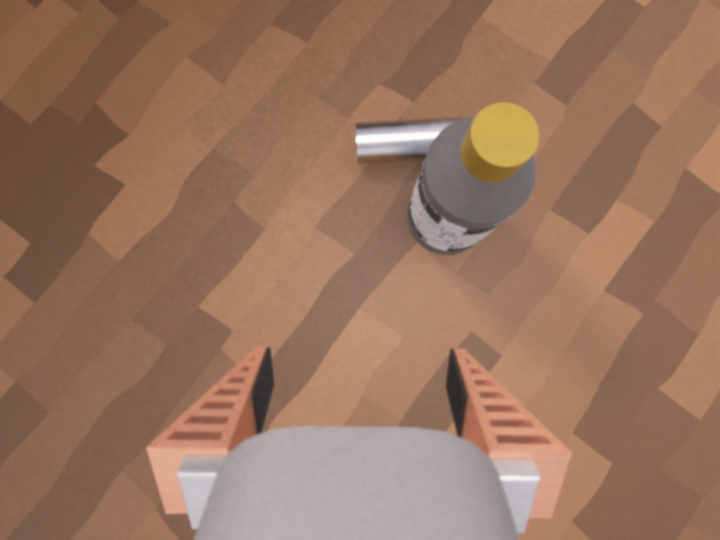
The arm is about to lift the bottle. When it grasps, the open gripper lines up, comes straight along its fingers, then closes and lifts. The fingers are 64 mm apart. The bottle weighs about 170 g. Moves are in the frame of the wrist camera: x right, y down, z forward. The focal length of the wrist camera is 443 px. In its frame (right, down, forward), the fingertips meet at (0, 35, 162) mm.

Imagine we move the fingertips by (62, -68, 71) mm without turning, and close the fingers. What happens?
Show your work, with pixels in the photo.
Open fingertips: (417, 207) and (539, 208)
Their height above the table: 72 mm
Way in: clear.
The fingers overlap it by 23 mm from their tips.
Width at the pads: 52 mm
Once gripped, the pads press on it about 20° from head-on.
Weight: about 170 g
Center of mass: (464, 191)
The pads can hold that.
Answer: It's held firmly, and lifts cleanly.
